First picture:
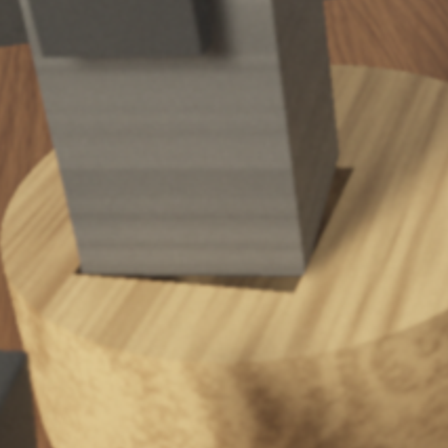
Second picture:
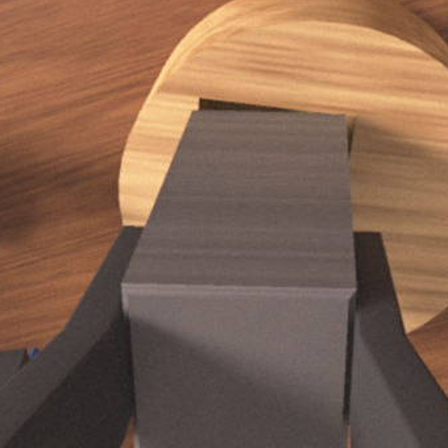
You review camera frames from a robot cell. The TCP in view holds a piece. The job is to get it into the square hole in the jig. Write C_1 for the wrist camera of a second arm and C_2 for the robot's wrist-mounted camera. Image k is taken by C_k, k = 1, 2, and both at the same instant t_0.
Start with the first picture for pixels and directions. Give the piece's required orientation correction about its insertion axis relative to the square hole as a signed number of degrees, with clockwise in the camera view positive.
6°
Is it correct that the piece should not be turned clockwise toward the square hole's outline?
No
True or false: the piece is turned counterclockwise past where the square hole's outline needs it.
True
